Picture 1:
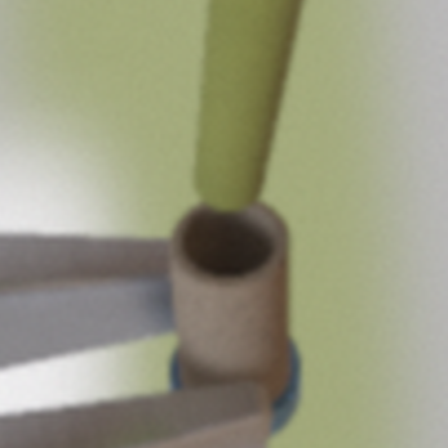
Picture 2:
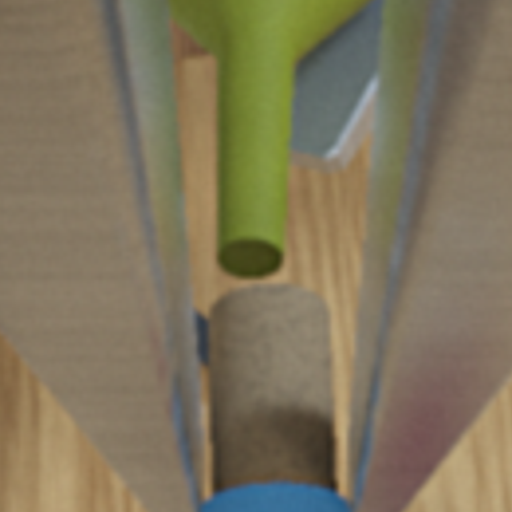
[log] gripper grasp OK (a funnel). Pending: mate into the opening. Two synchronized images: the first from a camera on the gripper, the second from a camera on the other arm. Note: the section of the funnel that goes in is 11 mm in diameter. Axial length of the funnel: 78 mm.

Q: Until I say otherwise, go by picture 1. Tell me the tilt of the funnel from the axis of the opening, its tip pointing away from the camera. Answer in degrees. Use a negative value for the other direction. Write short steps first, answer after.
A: If it were straight, the funnel would be seen about 42° from end-on
It's seen about 41° from end-on
Its tail end leans 42 - 41 = 1° nearer to the camera, so its tip points further from the camera
Final answer: 1
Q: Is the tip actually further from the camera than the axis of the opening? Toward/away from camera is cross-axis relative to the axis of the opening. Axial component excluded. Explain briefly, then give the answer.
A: Picture 1: tip at [228, 182], opening at [230, 239]
Picture 2: tip at [250, 259], opening at [269, 311]
Let g be the gap along the axis, d the offset away from picture 1's camera, and s the offset to the right in picture 1
s ≈ 0.1 mm
In picture 1 it looks 6.8 mm out along the axis: 0.64 g + 0.77 d = 6.8
In picture 2 it looks 6.7 mm out along the axis: 0.88 g - 0.08 d - 0.47 s = 6.7
Solving: g = 7.9 mm, d = 2.3 mm
Final answer: Yes
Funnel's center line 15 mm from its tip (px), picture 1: [241, 97]
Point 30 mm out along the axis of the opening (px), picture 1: [222, 65]
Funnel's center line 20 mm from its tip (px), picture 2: [253, 141]
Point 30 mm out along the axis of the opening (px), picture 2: [263, 114]
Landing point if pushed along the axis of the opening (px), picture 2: [251, 314]
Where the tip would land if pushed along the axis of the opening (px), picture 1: [230, 225]
